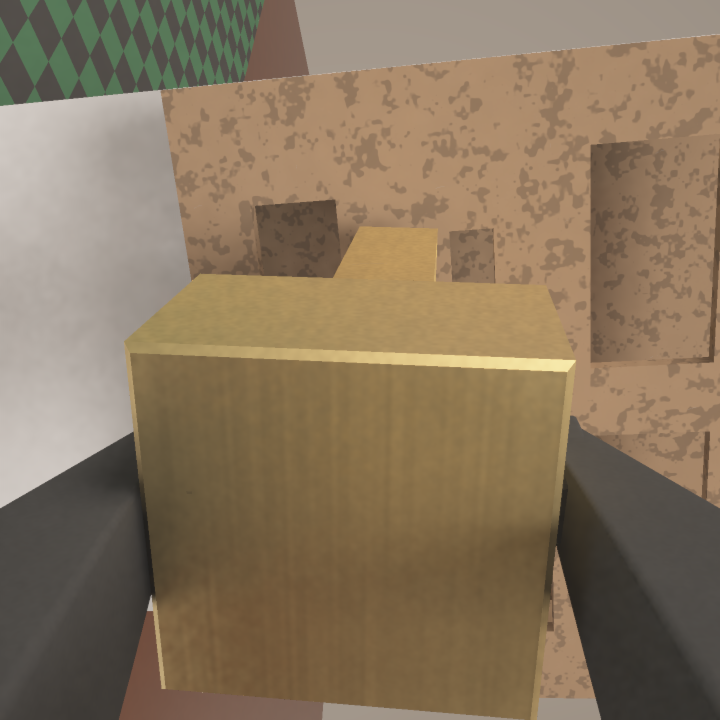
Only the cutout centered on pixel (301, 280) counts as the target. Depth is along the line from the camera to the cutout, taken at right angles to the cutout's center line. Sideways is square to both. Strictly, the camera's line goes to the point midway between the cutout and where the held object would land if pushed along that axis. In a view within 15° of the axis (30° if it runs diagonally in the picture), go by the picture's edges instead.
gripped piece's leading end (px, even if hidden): x=397, y=300
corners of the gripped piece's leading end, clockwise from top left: x=365, y=230, x=432, y=232, x=427, y=366, x=364, y=364
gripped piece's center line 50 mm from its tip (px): x=380, y=378
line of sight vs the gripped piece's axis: 17 deg
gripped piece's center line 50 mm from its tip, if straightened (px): x=379, y=370
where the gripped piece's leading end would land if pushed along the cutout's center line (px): x=399, y=292
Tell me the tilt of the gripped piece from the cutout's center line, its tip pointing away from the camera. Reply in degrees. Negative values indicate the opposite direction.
-2
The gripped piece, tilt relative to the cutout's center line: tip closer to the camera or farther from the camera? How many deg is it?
closer, 2 deg
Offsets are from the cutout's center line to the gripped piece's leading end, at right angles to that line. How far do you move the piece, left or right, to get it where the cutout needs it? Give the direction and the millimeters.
23.6 mm left
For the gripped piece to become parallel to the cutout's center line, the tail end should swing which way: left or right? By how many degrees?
left, 1 deg
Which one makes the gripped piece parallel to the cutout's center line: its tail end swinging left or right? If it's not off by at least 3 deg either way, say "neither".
neither
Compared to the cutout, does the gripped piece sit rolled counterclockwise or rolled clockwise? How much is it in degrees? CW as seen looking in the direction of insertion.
clockwise, 6 deg
